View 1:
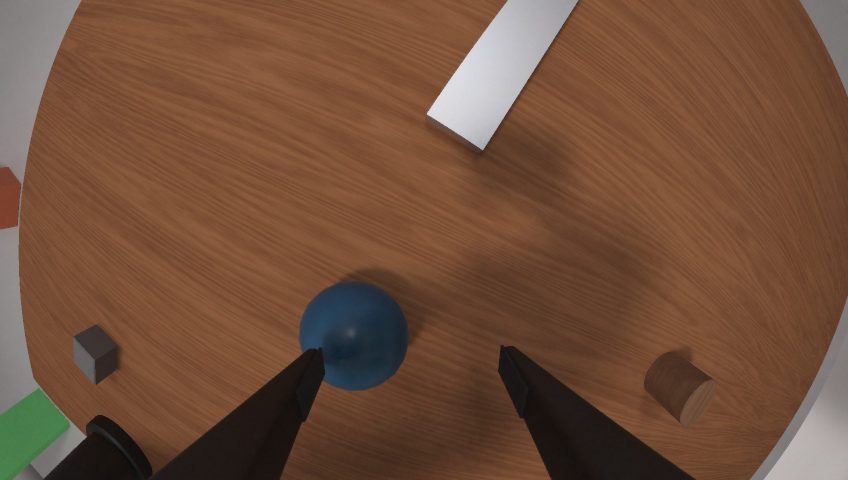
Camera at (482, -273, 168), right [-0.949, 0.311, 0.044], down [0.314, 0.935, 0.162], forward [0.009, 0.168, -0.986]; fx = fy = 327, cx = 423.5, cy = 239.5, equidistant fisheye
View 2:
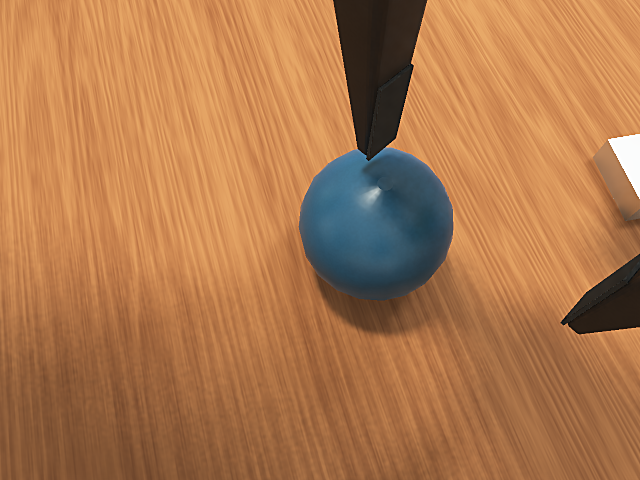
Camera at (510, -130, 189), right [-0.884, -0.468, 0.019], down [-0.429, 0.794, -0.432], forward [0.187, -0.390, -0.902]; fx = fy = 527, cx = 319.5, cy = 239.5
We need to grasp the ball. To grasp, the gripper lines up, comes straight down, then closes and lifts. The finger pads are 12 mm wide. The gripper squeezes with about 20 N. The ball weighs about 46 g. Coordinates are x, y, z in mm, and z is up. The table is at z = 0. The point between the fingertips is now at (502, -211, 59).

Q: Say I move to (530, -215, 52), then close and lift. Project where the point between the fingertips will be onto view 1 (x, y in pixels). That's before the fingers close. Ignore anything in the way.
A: (343, 364)

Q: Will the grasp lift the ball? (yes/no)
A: no

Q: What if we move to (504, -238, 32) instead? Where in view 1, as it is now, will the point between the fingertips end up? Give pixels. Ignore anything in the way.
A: (387, 279)
